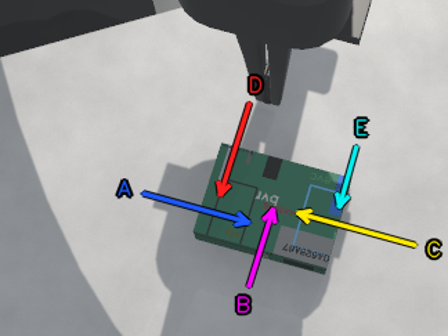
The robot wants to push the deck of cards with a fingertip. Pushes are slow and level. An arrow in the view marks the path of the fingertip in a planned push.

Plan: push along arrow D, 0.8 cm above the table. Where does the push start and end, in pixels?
From (249, 103) to (220, 194)

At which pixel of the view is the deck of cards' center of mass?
(273, 208)

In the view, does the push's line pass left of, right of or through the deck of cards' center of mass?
Left of it

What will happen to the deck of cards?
It slides, and turns counterclockwise by about 30° (seen from above).
